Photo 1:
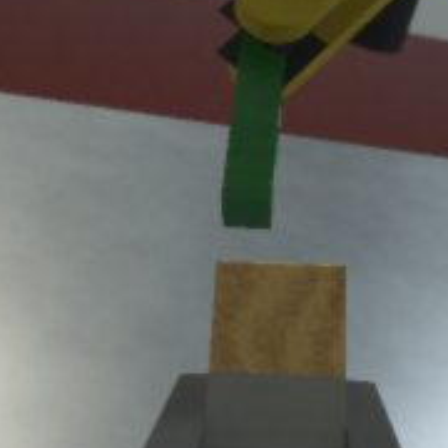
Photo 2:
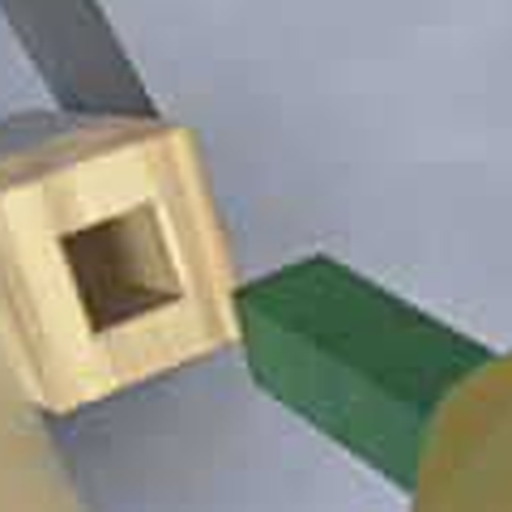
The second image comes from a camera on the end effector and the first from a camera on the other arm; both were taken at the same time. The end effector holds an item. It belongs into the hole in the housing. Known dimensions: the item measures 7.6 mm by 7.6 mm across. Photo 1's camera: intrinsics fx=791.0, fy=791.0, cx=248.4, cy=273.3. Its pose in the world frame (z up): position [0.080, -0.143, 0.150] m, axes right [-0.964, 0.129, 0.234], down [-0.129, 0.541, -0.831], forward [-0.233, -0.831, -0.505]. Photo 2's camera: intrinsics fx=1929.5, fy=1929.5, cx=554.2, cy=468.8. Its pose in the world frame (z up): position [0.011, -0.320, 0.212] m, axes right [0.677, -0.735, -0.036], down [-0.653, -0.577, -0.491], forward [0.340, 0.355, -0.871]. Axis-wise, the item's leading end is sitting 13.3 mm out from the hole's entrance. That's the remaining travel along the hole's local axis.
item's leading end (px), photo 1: [246, 213]
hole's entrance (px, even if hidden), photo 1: [280, 284]
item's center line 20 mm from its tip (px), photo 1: [256, 118]
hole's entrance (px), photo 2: [125, 268]
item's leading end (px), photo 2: [286, 317]
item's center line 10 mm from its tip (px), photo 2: [354, 361]
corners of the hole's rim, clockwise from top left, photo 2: [61, 238], [155, 201], [187, 297], [96, 335]
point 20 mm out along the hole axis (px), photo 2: [237, 298]
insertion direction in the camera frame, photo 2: [-0.56, -0.18, 0.81]
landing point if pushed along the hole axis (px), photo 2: [211, 297]
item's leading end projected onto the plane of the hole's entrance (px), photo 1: [241, 294]
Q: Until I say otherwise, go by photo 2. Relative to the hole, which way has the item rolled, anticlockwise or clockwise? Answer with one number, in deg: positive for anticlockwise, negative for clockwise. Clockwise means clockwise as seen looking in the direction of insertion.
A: 0
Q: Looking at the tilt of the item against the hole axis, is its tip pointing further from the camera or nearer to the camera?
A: nearer
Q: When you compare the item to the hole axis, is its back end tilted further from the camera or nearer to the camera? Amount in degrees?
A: further, 5 degrees
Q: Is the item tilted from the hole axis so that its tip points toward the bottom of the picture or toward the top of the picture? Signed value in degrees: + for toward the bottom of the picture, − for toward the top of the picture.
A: -10
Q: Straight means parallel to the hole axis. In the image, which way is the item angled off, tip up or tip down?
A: Tip up
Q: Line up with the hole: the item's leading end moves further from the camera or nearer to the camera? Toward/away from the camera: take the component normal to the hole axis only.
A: nearer
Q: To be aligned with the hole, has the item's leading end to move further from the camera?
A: no
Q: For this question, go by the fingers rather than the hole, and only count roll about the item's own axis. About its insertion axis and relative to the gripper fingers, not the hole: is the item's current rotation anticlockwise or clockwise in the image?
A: clockwise
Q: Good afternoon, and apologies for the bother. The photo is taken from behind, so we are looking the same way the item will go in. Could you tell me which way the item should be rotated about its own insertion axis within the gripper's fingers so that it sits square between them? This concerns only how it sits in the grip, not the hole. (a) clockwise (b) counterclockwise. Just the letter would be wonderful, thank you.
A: b
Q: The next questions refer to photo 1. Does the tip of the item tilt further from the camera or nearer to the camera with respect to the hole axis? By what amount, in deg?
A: nearer, 11 degrees
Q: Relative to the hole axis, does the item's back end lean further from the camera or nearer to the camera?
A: further
